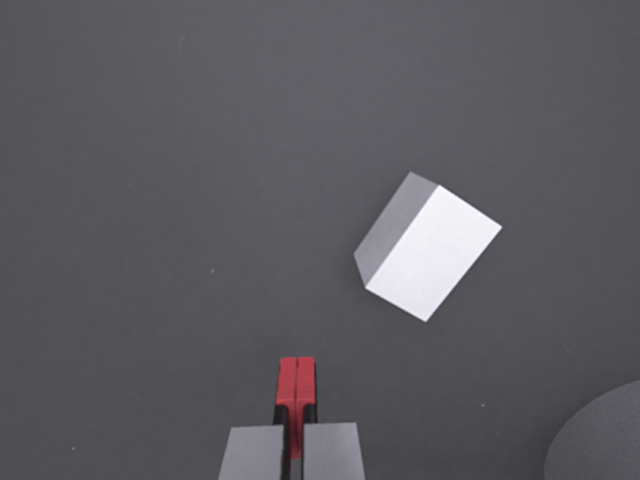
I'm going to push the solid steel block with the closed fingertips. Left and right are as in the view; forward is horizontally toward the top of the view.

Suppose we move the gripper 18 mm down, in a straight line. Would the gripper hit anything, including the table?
No.
